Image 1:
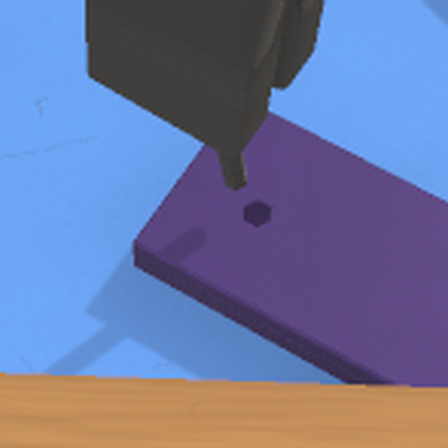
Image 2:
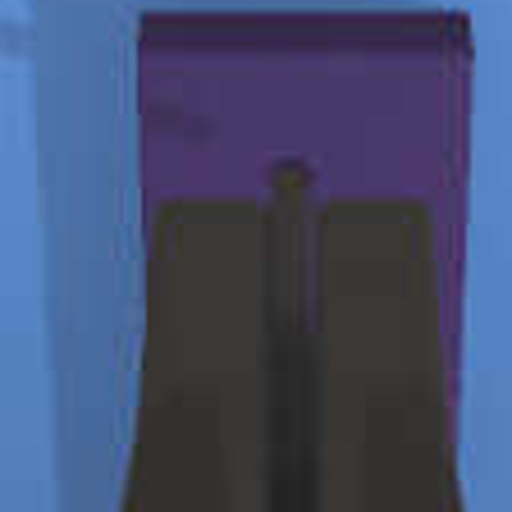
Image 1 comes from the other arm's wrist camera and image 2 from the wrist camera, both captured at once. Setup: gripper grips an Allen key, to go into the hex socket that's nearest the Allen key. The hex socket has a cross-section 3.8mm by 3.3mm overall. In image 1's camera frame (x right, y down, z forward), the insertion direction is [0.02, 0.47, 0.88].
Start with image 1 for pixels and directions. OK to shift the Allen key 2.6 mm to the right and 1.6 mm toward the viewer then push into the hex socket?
No. Tilt the Allen key's back end 7° to the right and 4° toward the viewer, pivoting on its tip. Then make that move, and slide it straight in.
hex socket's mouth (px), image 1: (257, 213)
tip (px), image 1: (236, 181)
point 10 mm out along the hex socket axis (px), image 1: (257, 173)
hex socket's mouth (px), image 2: (289, 179)
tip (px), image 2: (290, 182)
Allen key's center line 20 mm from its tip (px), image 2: (291, 306)
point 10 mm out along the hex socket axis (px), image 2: (289, 252)
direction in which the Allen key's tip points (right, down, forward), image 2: [-0.01, -0.34, 0.94]
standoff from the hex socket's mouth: 5.2 mm
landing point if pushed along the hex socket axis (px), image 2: (290, 146)
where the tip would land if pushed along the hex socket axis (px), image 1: (236, 201)

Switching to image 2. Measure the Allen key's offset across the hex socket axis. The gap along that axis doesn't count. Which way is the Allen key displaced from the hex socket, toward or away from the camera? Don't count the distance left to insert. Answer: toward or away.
toward

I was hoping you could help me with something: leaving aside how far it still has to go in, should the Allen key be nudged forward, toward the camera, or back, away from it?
back
